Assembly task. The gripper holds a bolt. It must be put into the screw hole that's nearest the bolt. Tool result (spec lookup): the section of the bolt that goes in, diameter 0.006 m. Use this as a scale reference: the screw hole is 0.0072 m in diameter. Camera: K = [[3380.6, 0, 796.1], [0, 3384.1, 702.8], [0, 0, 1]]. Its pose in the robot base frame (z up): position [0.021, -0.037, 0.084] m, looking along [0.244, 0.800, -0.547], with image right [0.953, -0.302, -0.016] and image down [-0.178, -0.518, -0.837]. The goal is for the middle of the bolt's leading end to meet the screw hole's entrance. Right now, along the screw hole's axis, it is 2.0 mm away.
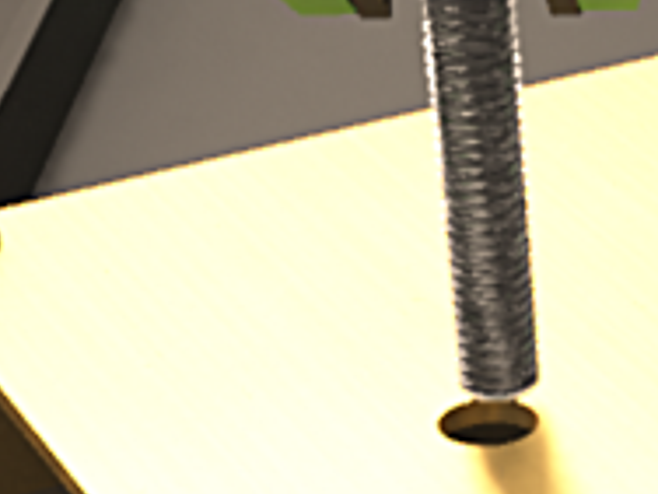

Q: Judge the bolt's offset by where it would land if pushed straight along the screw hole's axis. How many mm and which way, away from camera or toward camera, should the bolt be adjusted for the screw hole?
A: 1.9 mm toward the camera.
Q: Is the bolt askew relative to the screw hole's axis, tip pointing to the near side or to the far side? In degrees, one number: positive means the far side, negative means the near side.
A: 4
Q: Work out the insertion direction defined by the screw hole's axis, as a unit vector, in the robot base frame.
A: [0.00, 0.00, -1.00]
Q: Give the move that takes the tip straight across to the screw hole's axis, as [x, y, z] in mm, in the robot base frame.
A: [-1.4, -1.7, 0.0]
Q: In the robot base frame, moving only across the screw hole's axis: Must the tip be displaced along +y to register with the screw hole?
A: no
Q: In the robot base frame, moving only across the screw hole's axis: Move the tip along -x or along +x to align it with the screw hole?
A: -x
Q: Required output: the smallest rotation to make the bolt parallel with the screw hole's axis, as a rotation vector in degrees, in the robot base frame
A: [-4, 1, 0]
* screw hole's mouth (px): (487, 421)
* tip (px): (499, 381)
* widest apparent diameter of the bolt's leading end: 84 px
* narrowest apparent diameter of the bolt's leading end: 44 px
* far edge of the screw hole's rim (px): (486, 397)
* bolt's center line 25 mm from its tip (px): (472, 51)
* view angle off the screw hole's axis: 62°
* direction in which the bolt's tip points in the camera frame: [0.02, 0.80, 0.61]
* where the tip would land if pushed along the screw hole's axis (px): (501, 407)
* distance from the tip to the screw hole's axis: 2.2 mm
